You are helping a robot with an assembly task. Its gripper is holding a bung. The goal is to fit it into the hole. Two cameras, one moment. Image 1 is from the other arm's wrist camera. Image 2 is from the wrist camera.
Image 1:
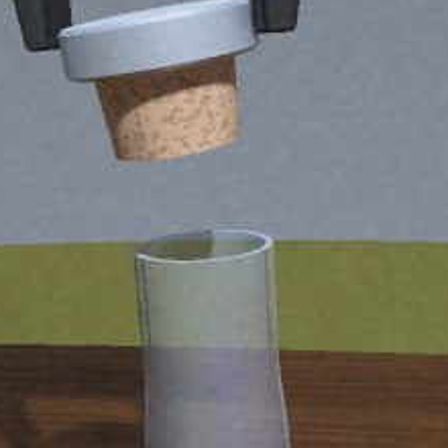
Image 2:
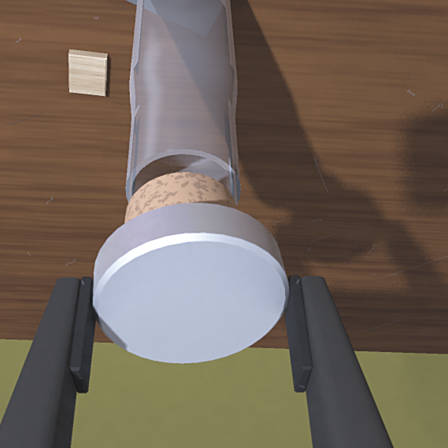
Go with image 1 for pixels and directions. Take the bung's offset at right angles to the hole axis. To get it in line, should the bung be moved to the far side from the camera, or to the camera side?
To the far side from the camera, 18 mm.

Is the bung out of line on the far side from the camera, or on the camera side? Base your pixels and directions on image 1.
On the camera side, 18 mm.

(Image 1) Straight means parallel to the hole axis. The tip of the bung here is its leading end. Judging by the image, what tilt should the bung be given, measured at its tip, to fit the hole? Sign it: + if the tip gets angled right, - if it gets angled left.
-5.9°

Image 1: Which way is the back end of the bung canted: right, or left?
It's canted left.

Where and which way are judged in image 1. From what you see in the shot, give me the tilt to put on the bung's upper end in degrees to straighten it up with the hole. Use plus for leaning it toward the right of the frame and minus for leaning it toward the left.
5.9°

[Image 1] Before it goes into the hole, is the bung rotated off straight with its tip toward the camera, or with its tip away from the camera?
It's rotated with its tip away from the camera.

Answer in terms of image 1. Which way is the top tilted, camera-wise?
Toward the camera.

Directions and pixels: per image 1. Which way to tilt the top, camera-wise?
Away from the camera.

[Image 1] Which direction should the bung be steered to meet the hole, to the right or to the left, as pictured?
It should be steered to the right.

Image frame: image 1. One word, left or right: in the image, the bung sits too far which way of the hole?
left
